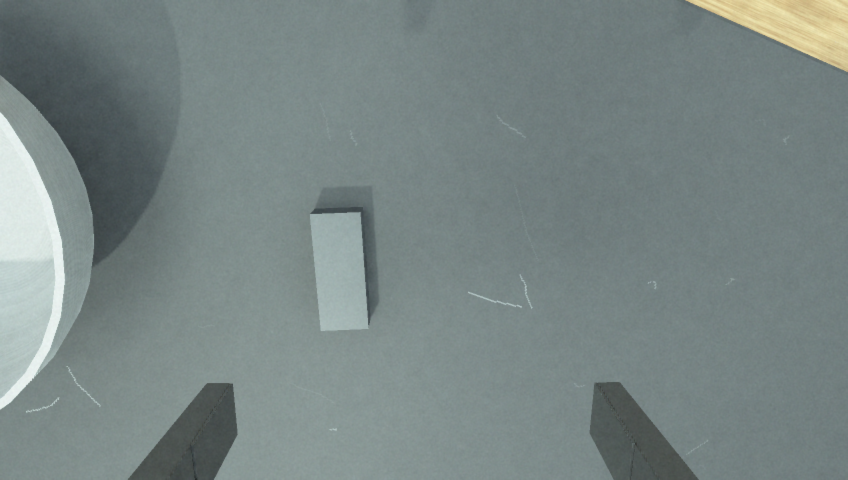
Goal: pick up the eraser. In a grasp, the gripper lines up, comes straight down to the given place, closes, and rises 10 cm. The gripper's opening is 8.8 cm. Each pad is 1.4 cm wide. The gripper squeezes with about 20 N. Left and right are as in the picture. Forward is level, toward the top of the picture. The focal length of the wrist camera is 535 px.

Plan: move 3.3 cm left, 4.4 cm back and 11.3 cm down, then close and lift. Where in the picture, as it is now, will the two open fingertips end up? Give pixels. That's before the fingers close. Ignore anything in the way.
(251, 356) and (438, 356)

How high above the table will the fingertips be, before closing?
0.6 cm

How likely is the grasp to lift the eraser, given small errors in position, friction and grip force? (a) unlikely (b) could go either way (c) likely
a
